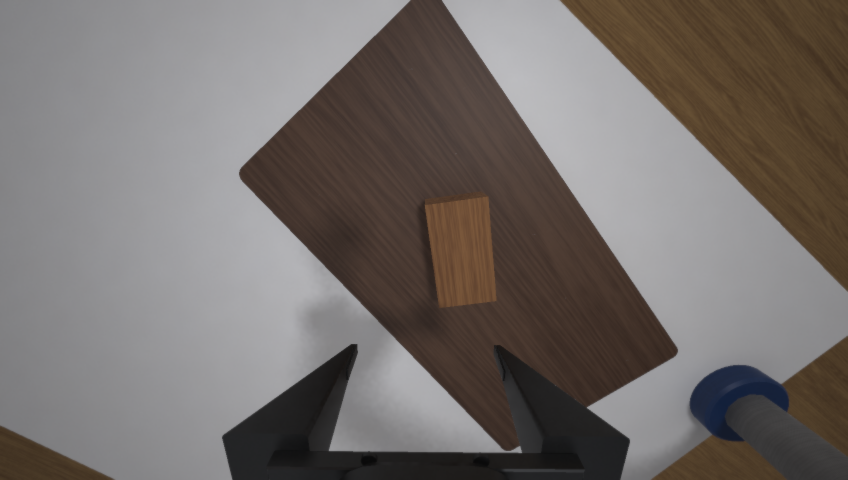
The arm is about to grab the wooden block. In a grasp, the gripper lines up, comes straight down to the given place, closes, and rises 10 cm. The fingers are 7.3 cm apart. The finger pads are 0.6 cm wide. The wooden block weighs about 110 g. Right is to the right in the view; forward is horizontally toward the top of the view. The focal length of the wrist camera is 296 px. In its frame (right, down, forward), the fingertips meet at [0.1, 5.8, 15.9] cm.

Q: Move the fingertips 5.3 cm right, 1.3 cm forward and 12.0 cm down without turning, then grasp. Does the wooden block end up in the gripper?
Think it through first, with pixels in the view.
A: Open fingertips: [444, 253] and [524, 254]
Their height above the table: 2.9 cm
Way in: a finger hits the wooden block at [443, 252].
Answer: No.

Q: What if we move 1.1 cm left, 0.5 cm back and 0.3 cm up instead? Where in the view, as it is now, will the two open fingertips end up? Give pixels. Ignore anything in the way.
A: [337, 360] and [473, 361]

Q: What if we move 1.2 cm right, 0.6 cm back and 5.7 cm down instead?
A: [391, 306] and [491, 306]
